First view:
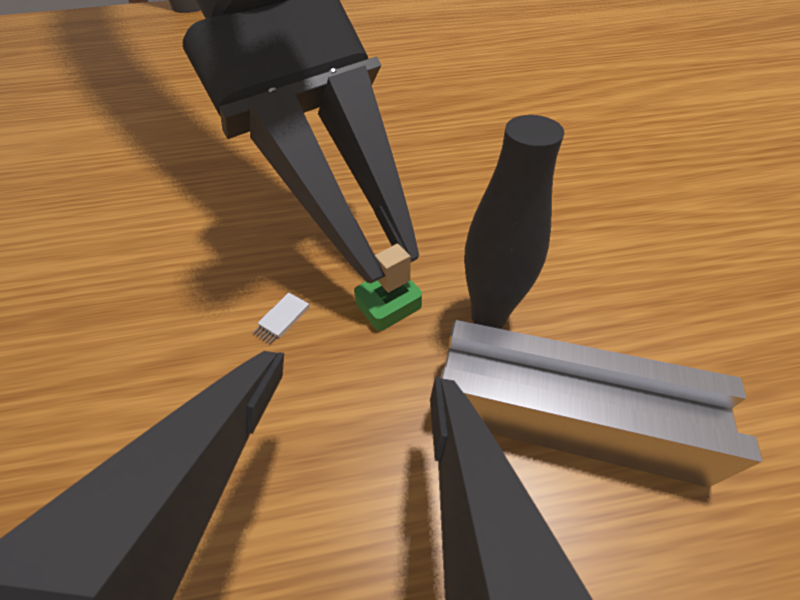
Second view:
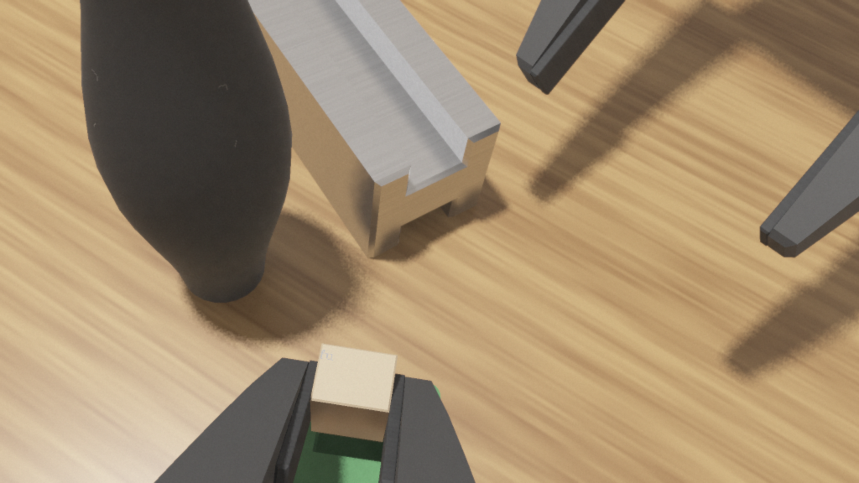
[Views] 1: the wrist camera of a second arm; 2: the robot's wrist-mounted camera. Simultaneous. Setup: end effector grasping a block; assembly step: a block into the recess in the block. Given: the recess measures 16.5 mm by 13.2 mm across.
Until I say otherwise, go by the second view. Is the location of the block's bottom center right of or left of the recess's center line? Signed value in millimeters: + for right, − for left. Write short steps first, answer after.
Bottom at x=351, y=410, recess at x=354, y=428
Gap along the axis ≈ 9.2 mm
Pushed straight in, it lands at x=350, y=423
Its miss has a component of 4.6 px left
Scale that way ≈ 4.47 px/mm
Offset = 4.6 / 4.47 = 1.0 mm
=> -1.0
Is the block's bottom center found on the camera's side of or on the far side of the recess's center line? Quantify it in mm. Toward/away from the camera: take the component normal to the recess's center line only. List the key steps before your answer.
The second view: bottom at x=351, y=410, recess at x=354, y=428
The first view: bottom at x=393, y=280, recess at x=391, y=290
Let g be the gap along the axis, d the offset away from the second view's camera, and s the offset to the right in the second view
s ≈ -1.0 mm
In the second view it looks 3.7 mm out along the axis: 0.29 g + 0.96 d + 0.01 s = 3.7
In the first view it looks 5.6 mm out along the axis: 0.64 g - 0.63 d - 0.45 s = 5.6
Solving: g = 9.1 mm, d = 1.1 mm
=> far side, 1.1 mm
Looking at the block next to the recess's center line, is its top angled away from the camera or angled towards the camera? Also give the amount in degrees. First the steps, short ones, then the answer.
If it were straight, the block would be seen about 18° from end-on
It's seen about 18° from end-on
Its top leans 18 - 18 = 0°
=> 0°
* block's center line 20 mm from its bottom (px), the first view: x=392, y=255
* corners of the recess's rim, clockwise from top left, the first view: x=373, y=289, x=396, y=277, x=409, y=291, x=385, y=304
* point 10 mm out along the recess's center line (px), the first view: x=390, y=279
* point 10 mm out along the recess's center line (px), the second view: x=356, y=414
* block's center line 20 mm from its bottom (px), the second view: x=354, y=377
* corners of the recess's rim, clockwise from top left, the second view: x=323, y=394, x=395, y=405, x=386, y=462, x=312, y=451
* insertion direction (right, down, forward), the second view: [-0.11, 0.50, 0.86]
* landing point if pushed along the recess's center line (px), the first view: x=394, y=290
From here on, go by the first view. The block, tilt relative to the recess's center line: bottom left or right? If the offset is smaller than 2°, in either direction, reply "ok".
ok
